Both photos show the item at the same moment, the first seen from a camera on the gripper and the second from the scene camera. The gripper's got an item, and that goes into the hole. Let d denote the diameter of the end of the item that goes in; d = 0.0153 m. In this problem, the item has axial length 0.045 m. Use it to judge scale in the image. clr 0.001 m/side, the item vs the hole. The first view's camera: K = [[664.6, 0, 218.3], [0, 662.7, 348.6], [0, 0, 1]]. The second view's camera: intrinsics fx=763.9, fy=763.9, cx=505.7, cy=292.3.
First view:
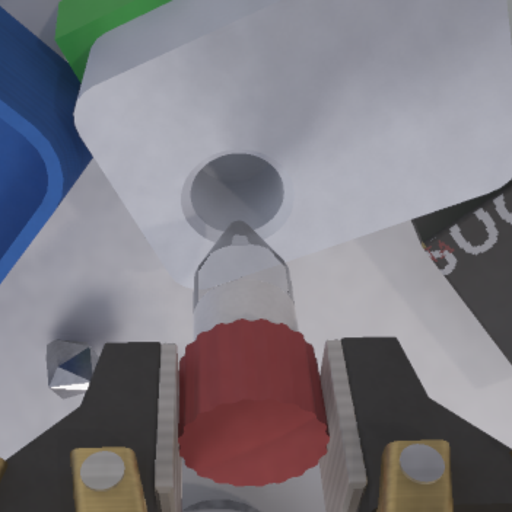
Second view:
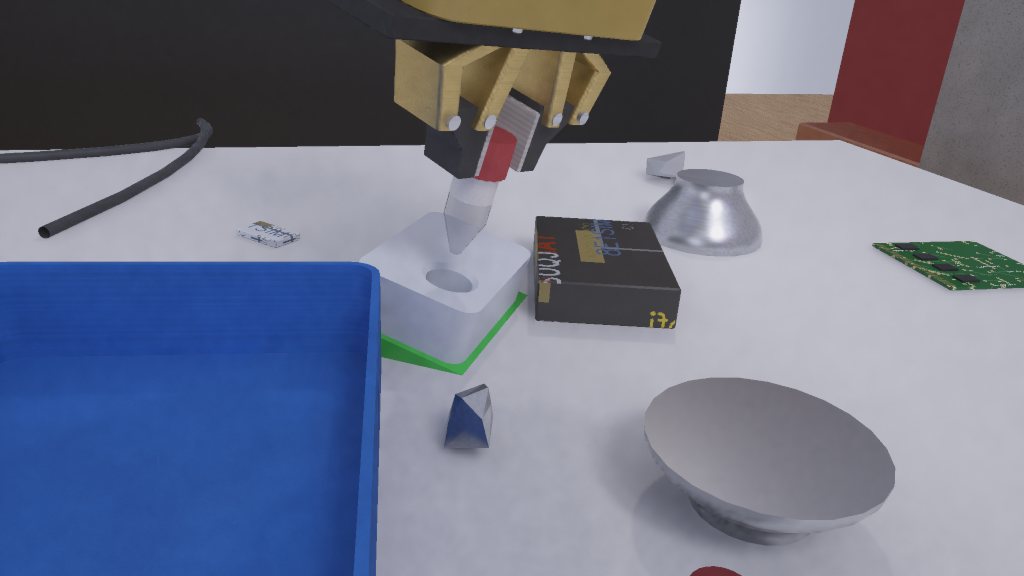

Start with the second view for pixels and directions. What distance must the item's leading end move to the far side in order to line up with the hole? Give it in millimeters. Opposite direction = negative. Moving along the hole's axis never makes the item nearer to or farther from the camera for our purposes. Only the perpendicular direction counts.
-0.3

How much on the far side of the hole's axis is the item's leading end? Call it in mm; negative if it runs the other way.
0.3

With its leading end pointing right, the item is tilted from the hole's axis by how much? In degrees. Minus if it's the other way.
0

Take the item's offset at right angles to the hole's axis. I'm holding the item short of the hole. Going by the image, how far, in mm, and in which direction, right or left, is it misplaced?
0.8 mm, left

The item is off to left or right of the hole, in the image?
Left

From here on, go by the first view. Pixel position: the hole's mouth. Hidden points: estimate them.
(237, 200)

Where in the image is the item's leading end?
(238, 229)

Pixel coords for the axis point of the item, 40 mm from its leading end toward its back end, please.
(251, 415)

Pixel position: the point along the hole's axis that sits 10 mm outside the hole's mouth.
(240, 234)

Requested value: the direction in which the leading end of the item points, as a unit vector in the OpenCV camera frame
[-0.02, -0.73, 0.68]

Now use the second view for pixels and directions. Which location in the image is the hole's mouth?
(450, 277)

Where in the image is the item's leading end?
(455, 252)

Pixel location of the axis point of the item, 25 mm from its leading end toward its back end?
(473, 187)

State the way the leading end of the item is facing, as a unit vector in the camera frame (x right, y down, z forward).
[-0.28, 0.84, 0.46]

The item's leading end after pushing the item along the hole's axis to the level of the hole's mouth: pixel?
(448, 276)

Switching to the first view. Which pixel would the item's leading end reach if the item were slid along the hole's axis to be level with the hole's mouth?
(236, 196)
